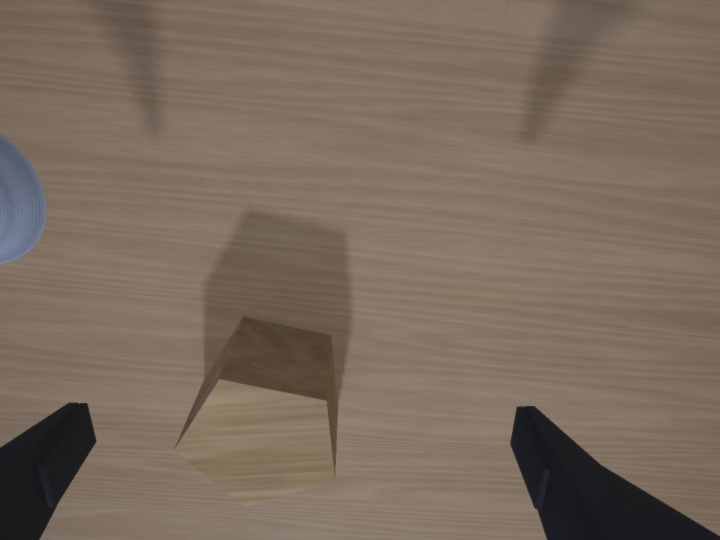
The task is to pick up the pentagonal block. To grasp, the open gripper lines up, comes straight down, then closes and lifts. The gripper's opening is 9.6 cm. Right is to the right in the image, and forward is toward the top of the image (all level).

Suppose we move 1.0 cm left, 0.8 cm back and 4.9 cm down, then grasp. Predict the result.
It's held firmly, and lifts cleanly.

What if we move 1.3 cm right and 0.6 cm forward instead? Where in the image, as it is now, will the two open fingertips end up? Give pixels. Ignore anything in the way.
(146, 399) and (574, 402)

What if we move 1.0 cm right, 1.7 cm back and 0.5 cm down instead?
(155, 462) and (536, 464)
